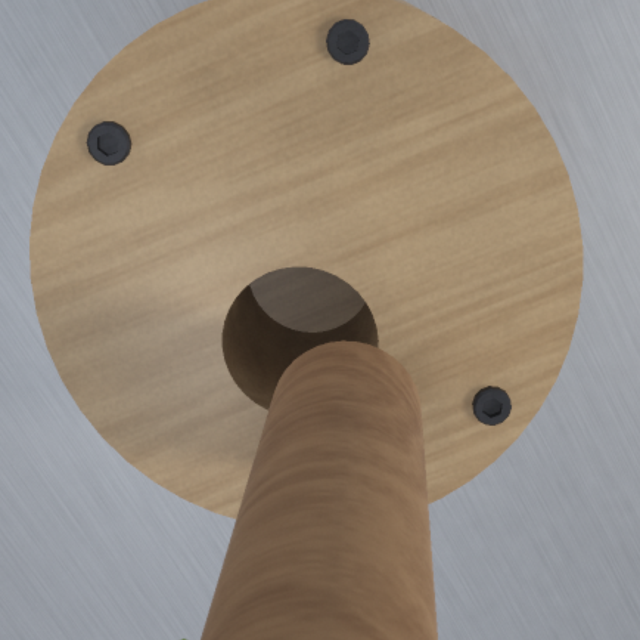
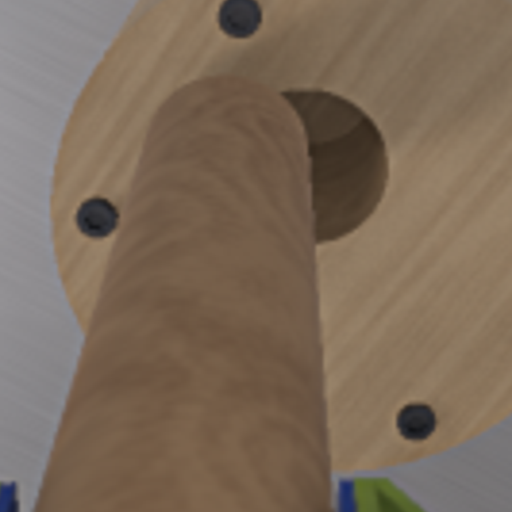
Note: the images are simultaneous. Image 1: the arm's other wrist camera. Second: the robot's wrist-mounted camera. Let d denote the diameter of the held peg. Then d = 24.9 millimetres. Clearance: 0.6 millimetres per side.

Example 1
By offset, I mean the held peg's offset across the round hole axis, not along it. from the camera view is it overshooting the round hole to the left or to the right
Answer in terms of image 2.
to the left
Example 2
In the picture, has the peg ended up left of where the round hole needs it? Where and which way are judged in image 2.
Yes
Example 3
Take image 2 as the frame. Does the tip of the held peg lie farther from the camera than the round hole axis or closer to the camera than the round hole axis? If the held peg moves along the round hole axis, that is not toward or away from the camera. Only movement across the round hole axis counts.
closer
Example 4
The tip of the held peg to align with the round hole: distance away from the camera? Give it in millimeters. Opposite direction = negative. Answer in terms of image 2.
2.9
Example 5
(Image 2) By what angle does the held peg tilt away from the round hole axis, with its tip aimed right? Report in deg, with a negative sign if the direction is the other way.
-2
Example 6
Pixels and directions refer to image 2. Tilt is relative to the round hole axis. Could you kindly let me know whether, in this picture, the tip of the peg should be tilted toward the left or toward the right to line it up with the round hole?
The tip should be tilted toward the right.
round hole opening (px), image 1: (300, 343)
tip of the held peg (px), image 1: (346, 413)
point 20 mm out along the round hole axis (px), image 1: (295, 380)
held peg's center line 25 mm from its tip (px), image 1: (340, 467)
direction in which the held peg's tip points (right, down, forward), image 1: [-0.02, -0.35, 0.94]
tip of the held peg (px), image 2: (226, 153)
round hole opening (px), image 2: (305, 168)
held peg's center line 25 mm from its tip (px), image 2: (220, 212)
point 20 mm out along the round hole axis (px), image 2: (303, 213)
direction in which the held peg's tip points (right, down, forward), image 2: [-0.02, -0.35, 0.94]
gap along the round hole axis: 6.3 mm
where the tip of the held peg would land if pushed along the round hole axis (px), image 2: (229, 141)
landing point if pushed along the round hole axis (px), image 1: (346, 401)
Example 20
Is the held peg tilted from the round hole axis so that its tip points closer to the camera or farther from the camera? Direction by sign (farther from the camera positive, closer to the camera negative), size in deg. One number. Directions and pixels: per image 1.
1
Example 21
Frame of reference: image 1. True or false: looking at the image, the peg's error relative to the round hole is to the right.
True
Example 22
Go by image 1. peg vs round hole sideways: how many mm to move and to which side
8.5 mm, left
